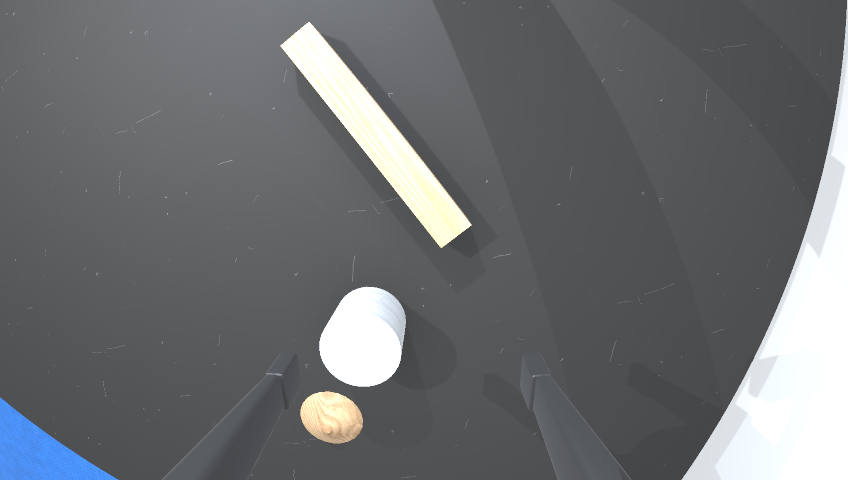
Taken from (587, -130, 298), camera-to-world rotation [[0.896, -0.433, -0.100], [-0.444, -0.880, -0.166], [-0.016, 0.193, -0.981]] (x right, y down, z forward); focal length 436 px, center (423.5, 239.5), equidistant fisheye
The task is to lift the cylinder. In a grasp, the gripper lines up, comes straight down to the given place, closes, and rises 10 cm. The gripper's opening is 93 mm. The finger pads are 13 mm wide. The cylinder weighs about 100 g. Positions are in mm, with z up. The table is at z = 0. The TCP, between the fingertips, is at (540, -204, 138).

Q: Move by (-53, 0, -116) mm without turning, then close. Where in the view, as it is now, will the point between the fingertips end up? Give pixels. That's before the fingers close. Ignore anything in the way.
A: (348, 319)

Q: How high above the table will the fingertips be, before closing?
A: 21 mm

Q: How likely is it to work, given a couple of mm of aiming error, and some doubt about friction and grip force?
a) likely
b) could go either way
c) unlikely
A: a

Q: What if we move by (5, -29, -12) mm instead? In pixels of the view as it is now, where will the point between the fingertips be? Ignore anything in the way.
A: (448, 405)

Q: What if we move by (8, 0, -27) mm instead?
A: (427, 338)

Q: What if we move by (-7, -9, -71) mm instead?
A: (410, 331)

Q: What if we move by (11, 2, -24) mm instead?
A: (430, 335)
